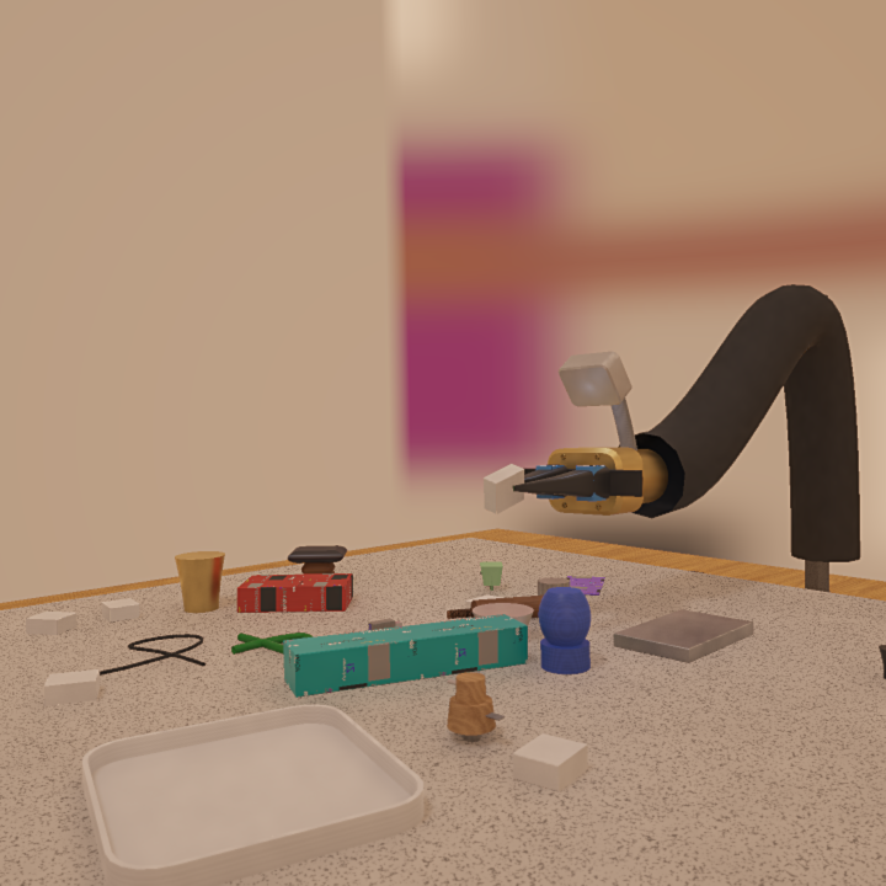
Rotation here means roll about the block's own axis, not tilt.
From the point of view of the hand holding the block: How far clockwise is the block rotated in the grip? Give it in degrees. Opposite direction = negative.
-16.6

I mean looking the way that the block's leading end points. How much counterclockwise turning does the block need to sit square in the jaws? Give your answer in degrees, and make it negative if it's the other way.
-16.6

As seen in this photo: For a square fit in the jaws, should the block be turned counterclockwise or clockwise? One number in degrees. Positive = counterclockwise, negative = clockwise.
16.6

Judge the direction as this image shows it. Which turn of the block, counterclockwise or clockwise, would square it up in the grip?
Counterclockwise
